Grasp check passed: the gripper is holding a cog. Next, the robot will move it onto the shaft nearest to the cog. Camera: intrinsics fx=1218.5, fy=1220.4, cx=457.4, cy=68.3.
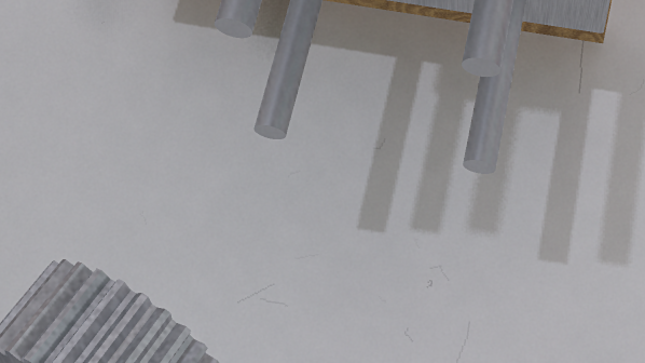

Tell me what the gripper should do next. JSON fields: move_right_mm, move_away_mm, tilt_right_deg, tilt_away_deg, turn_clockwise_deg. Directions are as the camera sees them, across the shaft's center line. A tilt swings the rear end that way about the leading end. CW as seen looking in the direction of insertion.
{"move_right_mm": 0.9, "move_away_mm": 0.1, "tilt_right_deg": 20, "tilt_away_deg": 5, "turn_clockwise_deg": 0}
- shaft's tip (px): [233, 28]
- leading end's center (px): [136, 330]
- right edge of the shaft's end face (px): [252, 34]
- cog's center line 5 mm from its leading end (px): [121, 350]
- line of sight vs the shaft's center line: 64°
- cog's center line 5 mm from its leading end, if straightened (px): [129, 354]
